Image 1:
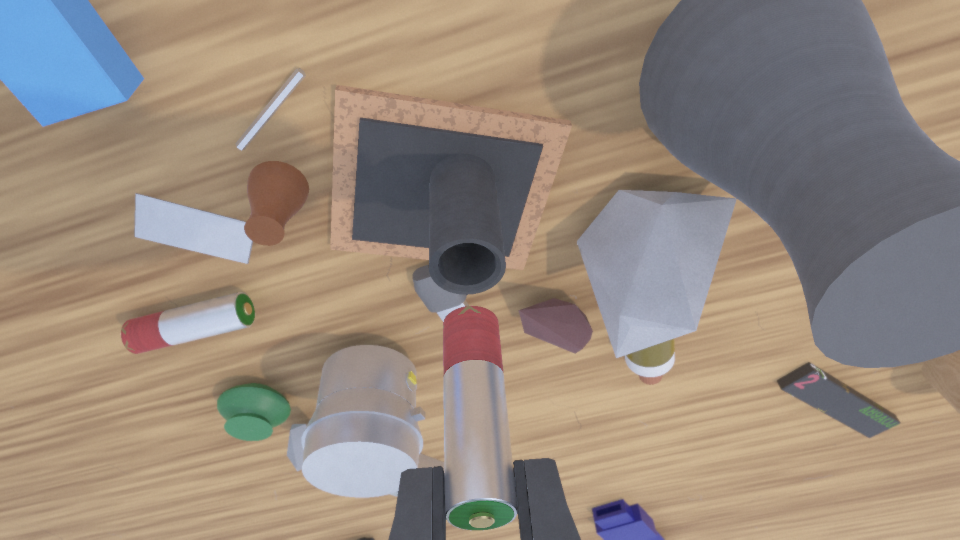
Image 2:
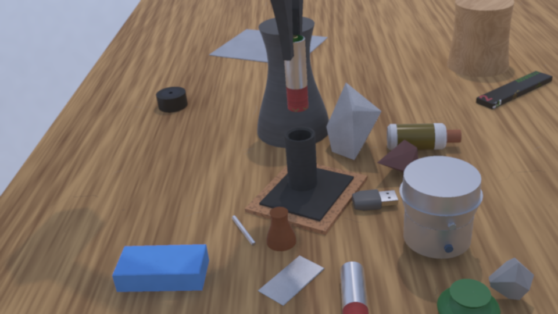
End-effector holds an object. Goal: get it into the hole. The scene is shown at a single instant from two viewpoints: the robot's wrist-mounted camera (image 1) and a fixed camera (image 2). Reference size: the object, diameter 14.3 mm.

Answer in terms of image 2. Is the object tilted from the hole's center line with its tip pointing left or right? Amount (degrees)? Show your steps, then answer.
Tip at [298, 107]
50 mm back along its center line: [293, 38]
If it were straight, that would be at [293, 38]
The difference has a component of 0.0 px right
At about 1.55 px/mm, that's 0.0 / 1.55 = 0.0 mm
Its rear end leans asin(0.0 / 50) = 0° that way
So: 0°
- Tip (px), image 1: [470, 323]
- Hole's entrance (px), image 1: [467, 267]
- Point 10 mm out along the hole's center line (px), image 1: [468, 293]
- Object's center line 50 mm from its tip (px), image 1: [481, 516]
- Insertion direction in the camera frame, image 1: [-0.05, -0.69, 0.72]
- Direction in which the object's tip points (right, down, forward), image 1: [-0.05, -0.69, 0.72]
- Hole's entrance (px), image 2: [299, 133]
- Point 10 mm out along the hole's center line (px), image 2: [299, 121]
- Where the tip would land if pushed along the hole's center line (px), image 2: [299, 133]
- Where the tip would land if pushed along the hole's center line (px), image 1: [467, 267]
